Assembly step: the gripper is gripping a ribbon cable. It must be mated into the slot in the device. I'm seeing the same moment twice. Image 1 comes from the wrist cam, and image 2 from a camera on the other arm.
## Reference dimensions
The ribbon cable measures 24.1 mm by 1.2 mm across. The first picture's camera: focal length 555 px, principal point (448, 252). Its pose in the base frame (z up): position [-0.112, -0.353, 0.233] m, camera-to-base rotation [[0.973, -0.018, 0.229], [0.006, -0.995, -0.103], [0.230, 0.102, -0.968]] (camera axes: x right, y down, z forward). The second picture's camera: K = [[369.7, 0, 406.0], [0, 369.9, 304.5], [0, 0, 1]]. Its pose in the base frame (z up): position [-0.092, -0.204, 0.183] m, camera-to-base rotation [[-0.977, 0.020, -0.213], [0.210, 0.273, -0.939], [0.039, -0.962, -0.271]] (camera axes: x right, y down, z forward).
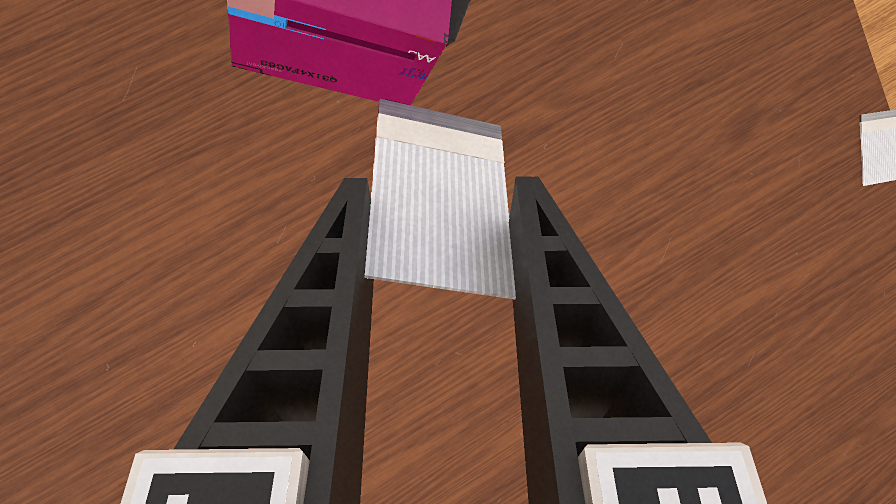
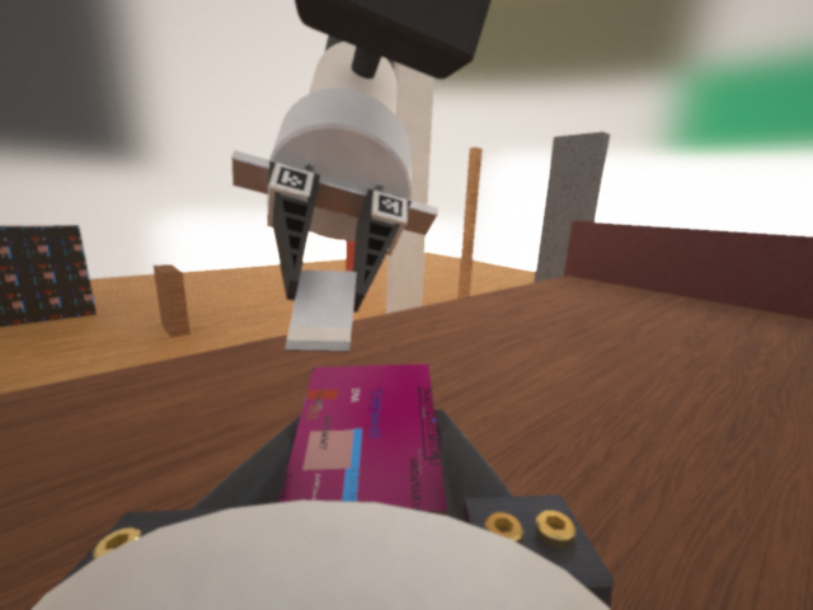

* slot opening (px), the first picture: (353, 42)
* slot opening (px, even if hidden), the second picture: (363, 381)
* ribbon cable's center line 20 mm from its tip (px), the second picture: (323, 307)
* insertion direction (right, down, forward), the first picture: [0.08, -0.97, 0.24]
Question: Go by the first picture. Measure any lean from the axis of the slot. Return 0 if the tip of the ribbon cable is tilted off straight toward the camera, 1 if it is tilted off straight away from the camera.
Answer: 1
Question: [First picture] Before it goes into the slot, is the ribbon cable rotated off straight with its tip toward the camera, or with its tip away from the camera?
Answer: It's rotated with its tip away from the camera.
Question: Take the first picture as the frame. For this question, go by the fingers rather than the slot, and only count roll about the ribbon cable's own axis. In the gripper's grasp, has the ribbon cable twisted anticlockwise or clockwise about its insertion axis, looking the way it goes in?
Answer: Clockwise
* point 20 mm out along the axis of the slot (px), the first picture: (340, 136)
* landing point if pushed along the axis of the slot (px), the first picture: (446, 56)
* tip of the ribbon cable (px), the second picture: (317, 350)
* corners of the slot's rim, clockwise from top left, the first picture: (287, 20), (416, 55), (413, 61), (286, 27)
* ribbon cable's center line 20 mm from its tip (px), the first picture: (441, 193)
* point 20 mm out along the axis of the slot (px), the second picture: (366, 344)
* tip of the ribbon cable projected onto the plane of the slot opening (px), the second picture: (311, 375)
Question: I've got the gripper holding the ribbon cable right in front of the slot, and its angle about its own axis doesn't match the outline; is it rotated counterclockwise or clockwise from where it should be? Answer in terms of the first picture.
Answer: It's rotated 3° counterclockwise from where it should be.
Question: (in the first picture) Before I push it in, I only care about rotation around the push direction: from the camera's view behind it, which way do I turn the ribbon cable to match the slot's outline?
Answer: Clockwise
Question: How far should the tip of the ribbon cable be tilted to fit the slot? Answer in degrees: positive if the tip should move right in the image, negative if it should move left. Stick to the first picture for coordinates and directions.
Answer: +2°
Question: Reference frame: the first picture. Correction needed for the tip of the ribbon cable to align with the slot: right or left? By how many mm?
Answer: left, 18 mm
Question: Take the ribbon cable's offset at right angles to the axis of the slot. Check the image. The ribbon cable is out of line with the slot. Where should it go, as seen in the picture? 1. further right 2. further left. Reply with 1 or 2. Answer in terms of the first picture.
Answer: 2
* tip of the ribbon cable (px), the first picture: (441, 114)
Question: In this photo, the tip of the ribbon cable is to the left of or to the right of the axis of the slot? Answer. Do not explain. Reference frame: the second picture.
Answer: left
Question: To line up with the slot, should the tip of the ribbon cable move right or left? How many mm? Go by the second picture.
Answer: right, 18 mm
